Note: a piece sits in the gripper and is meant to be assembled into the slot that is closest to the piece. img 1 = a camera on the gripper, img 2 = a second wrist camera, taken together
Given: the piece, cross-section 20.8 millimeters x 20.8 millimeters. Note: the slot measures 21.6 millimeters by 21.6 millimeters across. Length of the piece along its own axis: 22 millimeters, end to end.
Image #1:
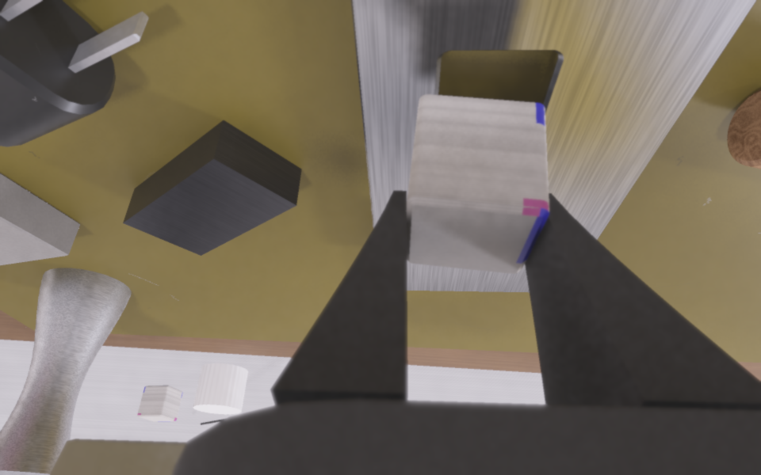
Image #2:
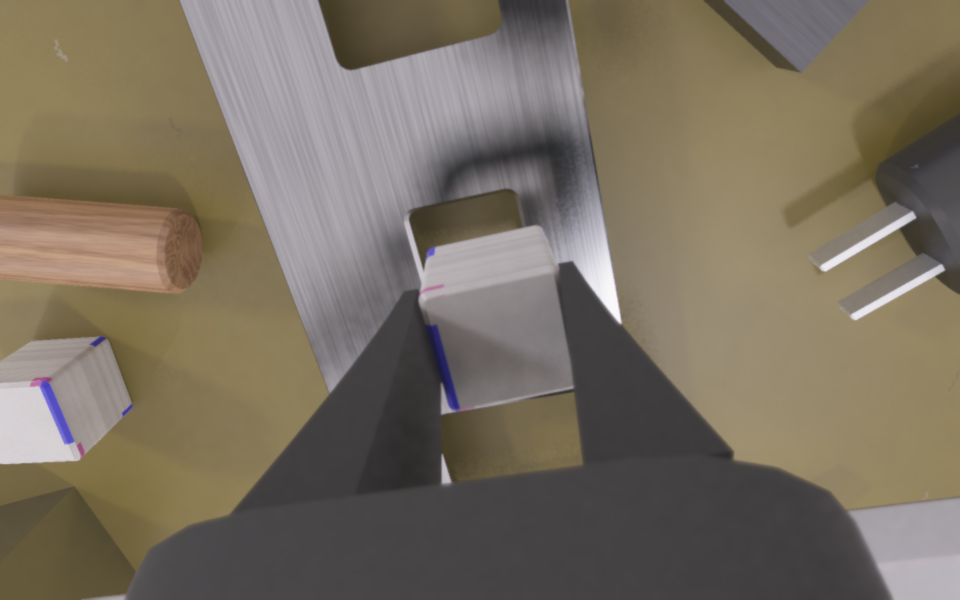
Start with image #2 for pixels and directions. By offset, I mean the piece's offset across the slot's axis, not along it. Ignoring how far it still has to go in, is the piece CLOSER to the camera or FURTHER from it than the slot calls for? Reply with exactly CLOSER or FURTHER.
FURTHER

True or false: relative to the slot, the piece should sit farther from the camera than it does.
False

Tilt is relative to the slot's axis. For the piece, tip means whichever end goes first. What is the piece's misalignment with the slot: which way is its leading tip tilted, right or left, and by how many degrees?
Left, 5 degrees

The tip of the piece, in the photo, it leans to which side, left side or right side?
left

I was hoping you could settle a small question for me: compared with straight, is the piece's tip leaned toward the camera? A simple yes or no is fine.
No

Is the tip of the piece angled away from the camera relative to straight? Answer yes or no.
yes
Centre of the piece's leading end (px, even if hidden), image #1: (474, 136)
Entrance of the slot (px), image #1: (492, 97)
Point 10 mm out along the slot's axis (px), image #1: (496, 135)
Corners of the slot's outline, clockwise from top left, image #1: (441, 53), (561, 53), (535, 133), (435, 133)
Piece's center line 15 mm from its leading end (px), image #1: (470, 204)
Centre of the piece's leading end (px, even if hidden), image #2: (495, 289)
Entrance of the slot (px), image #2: (472, 254)
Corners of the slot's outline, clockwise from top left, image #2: (405, 214), (514, 190), (536, 293), (434, 312)
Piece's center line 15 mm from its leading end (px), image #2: (499, 323)
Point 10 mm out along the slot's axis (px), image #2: (467, 272)
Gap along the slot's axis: 13.0 mm
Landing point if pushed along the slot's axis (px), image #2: (499, 263)
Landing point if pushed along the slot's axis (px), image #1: (470, 85)
